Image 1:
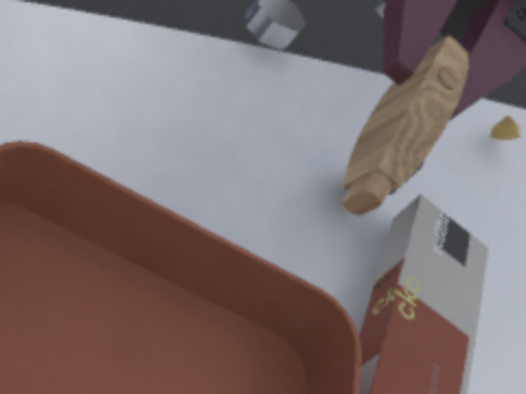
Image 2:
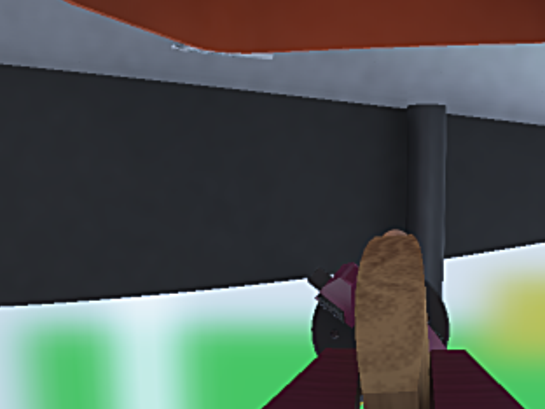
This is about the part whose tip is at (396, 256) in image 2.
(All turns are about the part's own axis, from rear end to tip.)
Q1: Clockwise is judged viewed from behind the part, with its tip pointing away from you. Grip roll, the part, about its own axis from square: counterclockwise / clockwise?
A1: counterclockwise
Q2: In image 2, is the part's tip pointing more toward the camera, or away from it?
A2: away
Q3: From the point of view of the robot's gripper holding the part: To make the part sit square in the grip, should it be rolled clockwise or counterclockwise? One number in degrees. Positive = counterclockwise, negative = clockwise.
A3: -5
